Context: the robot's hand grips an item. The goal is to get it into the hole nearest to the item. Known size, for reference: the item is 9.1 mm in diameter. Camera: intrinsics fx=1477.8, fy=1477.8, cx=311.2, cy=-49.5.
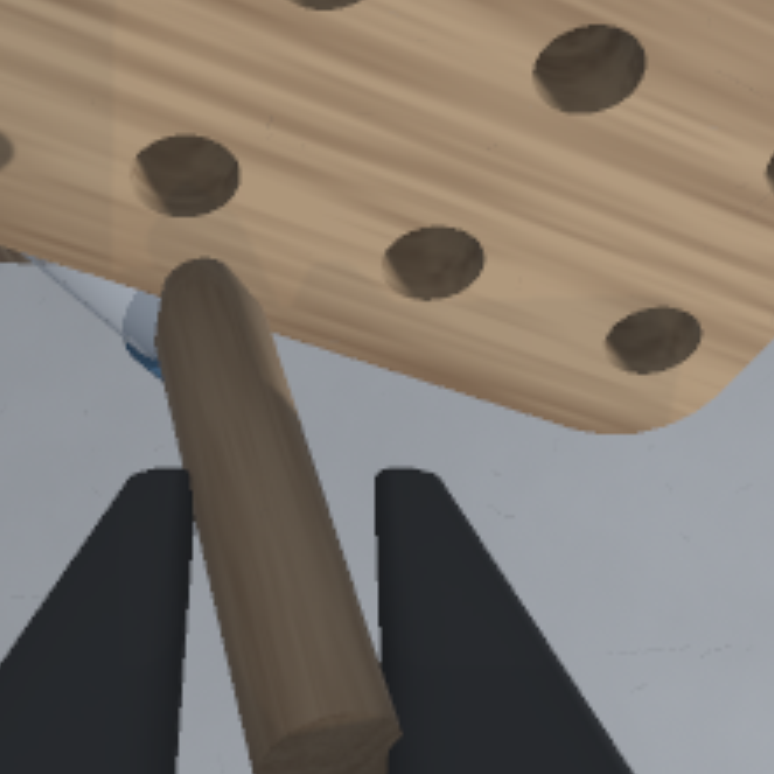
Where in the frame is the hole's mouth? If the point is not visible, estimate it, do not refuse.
[184, 177]
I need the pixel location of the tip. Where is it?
[198, 286]
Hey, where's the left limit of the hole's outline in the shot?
[128, 177]
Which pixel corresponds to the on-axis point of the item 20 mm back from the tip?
[250, 476]
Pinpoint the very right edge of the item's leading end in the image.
[234, 281]
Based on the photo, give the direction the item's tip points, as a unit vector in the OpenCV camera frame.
[-0.25, -0.48, 0.84]
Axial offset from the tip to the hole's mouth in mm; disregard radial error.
12.4 mm
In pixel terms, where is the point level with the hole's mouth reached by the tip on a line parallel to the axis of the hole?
[197, 182]
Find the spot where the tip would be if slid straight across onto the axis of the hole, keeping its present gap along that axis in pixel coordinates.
[184, 281]
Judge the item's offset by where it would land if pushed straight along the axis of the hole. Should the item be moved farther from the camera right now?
No
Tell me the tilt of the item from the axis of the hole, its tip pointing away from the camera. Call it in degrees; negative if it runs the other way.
5
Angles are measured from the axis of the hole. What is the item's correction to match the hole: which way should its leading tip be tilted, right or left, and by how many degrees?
Right, 10 degrees
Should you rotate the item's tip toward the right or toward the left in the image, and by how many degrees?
Toward the right, 10°
